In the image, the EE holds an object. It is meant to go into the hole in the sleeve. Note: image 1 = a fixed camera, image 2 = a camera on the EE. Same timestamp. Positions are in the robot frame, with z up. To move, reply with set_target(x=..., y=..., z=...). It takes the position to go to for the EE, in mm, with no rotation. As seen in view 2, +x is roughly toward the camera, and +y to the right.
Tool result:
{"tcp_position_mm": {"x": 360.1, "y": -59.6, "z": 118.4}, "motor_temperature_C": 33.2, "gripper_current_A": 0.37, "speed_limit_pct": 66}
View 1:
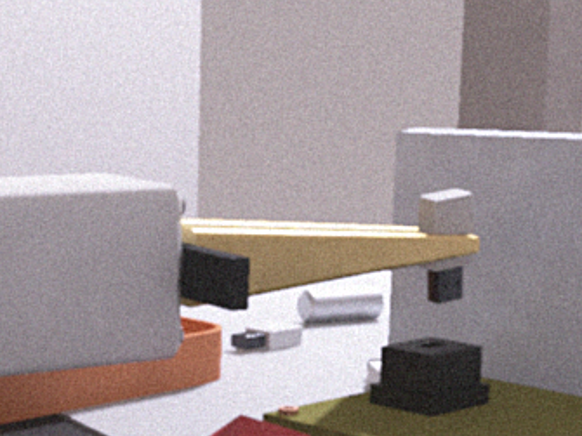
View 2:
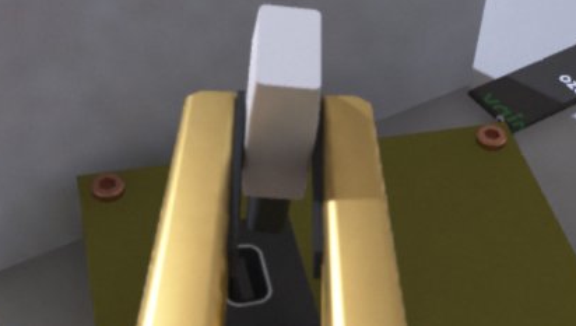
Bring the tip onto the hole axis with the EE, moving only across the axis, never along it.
set_target(x=361.3, y=-63.2, z=118.4)

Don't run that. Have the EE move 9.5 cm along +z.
set_target(x=360.1, y=-59.6, z=213.4)
